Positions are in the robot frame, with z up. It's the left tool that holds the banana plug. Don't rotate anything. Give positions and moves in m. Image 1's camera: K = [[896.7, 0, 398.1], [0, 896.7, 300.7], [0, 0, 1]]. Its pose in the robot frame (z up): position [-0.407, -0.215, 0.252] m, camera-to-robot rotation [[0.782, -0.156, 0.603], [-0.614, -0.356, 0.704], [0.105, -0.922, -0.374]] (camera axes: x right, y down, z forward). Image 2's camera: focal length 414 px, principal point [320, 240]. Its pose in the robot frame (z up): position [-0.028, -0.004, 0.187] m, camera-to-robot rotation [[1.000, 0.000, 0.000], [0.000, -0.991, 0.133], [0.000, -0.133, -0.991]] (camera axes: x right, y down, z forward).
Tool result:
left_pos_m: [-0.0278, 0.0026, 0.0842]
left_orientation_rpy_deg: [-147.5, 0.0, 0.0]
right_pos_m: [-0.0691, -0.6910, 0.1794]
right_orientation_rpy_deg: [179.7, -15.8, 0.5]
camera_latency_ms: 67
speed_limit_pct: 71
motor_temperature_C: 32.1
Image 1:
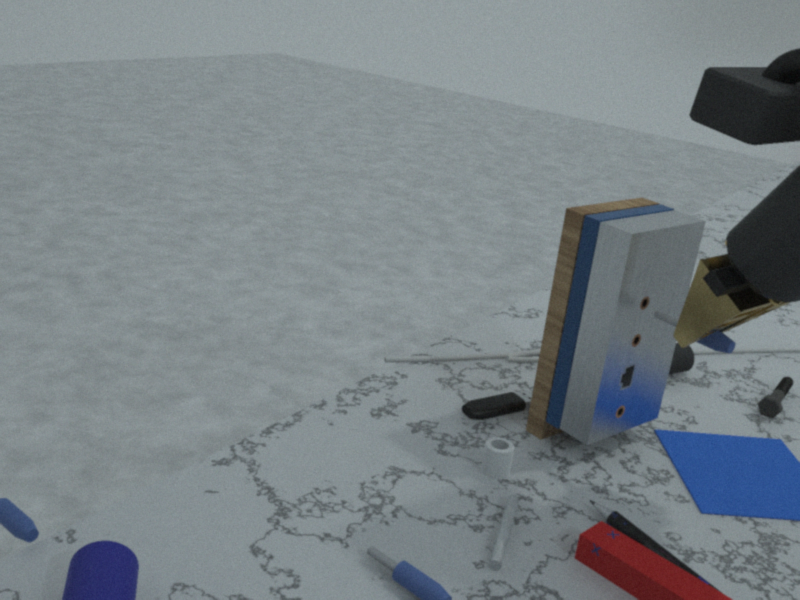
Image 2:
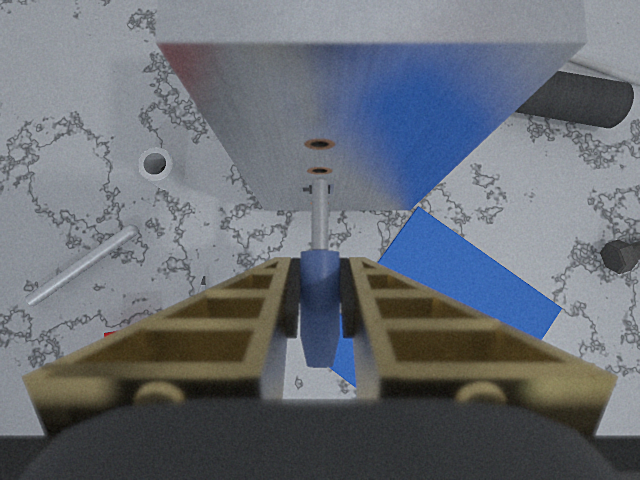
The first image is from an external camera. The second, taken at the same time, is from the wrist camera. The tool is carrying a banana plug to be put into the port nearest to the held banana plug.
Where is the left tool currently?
[-0.0278, 0.0026, 0.0842]

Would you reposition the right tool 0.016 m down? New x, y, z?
[-0.0691, -0.6910, 0.1634]
